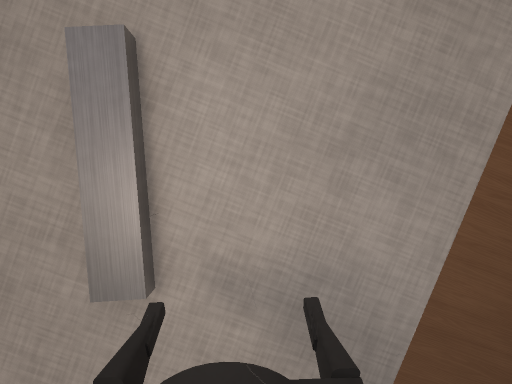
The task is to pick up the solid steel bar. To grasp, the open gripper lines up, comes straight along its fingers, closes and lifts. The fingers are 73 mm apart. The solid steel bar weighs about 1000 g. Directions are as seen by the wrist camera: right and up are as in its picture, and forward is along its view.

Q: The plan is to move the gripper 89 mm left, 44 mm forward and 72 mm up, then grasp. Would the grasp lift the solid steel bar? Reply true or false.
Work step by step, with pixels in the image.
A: Open fingertips: (55, 174) and (163, 172)
Their height above the table: 14 mm
Way in: clear.
The fingers overlap it by 6 mm from their tips.
Width at the pads: 38 mm
Once gripped, the pads press on it head-on.
Weight: about 1000 g
Center of mass: (113, 167)
The pads can hold that.
Answer: true
